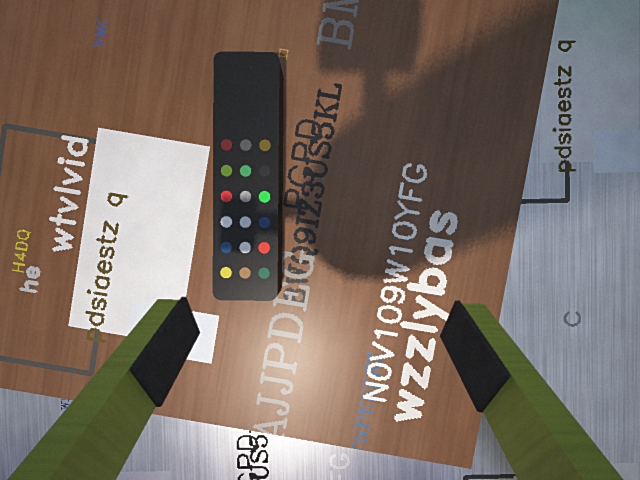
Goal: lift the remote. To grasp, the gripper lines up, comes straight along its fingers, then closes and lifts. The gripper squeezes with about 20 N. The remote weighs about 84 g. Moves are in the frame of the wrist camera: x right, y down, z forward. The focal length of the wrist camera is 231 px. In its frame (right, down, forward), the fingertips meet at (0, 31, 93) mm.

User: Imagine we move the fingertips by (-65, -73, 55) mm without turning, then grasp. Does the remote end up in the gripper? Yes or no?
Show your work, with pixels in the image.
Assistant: Open fingertips: (139, 172) and (297, 174)
Their height above the table: 14 mm
Way in: clear.
The fingers overlap it by 9 mm from their tips.
Width at the pads: 40 mm
Once gripped, the pads press on it head-on.
Weight: about 84 g
Center of mass: (249, 180)
The pads can hold that.
Answer: Yes

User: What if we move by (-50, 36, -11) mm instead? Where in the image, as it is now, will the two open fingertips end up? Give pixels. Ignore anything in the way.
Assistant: (35, 427) and (321, 432)

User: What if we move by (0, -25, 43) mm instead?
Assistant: (234, 249) and (406, 251)

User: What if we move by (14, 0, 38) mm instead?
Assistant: (255, 293) and (434, 295)

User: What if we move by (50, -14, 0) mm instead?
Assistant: (318, 280) and (570, 283)

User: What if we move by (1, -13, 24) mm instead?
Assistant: (222, 273) and (422, 275)

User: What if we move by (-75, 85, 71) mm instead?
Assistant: (143, 402) and (285, 404)

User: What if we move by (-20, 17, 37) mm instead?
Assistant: (194, 323) and (374, 326)

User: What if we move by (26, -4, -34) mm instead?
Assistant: (224, 343) and (624, 349)
